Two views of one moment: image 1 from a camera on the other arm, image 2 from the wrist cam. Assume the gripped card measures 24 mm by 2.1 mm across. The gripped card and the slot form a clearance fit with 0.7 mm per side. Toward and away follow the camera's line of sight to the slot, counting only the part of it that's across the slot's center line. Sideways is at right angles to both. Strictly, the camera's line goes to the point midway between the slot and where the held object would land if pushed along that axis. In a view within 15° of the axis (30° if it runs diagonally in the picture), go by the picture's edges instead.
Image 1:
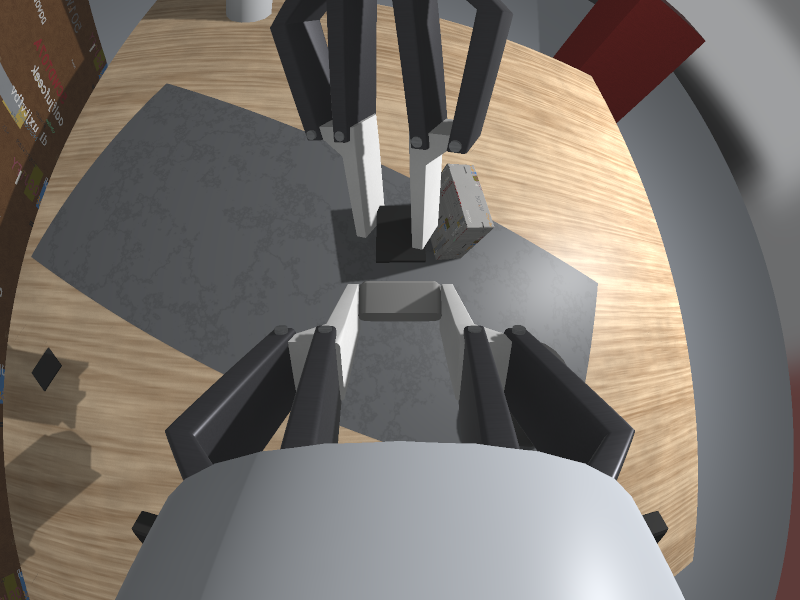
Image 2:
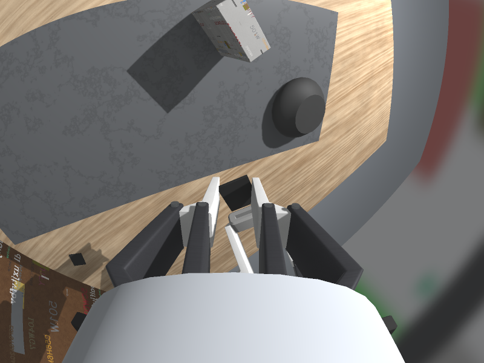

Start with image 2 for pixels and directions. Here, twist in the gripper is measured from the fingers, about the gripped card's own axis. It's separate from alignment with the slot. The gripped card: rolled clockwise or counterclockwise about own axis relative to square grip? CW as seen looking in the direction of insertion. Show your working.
Across its leading end, its midline runs from (231, 210) to (258, 200)
Square in the fingers, that would run from (231, 208) to (259, 202)
So it's rolled about 13° counterclockwise
=> Counterclockwise

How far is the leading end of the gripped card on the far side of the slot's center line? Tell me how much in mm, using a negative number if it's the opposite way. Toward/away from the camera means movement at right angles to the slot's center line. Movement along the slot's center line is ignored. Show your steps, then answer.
Image 2: leading end at (245, 205), slot at (248, 212)
Image 1: leading end at (400, 261), slot at (400, 284)
Let g be the gap along the axis, d the offset away from image 2's camera, and s the offset to the right in image 2
s ≈ 0.0 mm
In image 2 it looks 6.2 mm out along the axis: 0.59 g + 0.81 d = 6.2
In image 1 it looks 10.7 mm out along the axis: 0.93 g - 0.36 d - 0.06 s = 10.7
Solving: g = 11.3 mm, d = -0.6 mm
=> -0.6
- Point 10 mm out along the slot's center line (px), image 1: (400, 264)
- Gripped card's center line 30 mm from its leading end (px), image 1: (400, 209)
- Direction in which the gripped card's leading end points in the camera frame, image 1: [0.01, 0.95, -0.32]
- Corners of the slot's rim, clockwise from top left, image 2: (234, 215), (261, 205), (262, 208), (235, 218)
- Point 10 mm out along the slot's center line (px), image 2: (245, 205)
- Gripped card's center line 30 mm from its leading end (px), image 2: (232, 183)
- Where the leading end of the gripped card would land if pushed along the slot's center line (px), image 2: (248, 212)
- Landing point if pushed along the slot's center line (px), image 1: (400, 283)

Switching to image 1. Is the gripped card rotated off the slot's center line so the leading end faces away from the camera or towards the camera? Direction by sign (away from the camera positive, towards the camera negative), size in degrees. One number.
0
